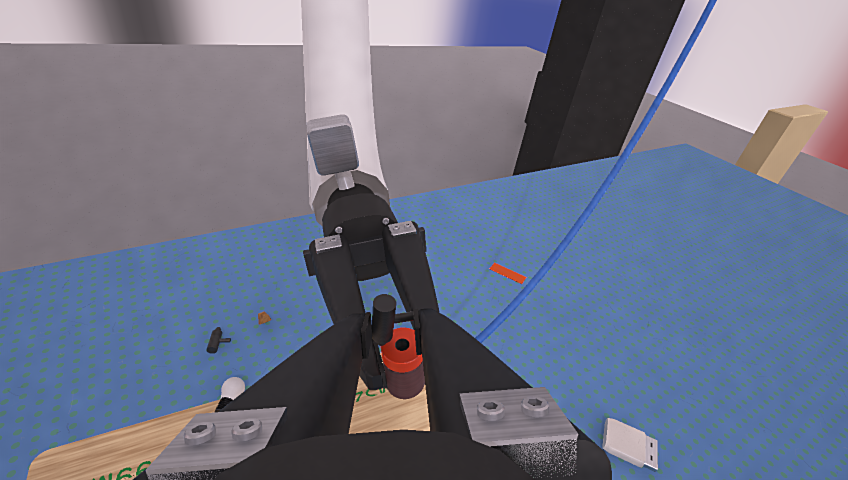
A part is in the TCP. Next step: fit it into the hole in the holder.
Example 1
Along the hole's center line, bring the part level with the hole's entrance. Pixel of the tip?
[381, 343]
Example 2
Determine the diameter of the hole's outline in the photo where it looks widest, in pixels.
15 px
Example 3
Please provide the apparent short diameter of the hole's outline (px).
12 px
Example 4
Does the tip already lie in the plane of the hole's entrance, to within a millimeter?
Yes
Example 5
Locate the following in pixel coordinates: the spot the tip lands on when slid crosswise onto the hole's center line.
[402, 344]
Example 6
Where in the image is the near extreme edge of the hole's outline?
[403, 350]
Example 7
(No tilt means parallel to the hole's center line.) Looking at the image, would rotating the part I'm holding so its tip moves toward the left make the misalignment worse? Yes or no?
Yes
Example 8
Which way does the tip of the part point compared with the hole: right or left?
Left
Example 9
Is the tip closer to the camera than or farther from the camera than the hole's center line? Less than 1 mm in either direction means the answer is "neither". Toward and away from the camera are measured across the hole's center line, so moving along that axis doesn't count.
Farther
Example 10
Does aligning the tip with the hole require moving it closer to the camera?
Yes
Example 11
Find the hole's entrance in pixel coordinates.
[402, 344]
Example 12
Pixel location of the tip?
[381, 342]
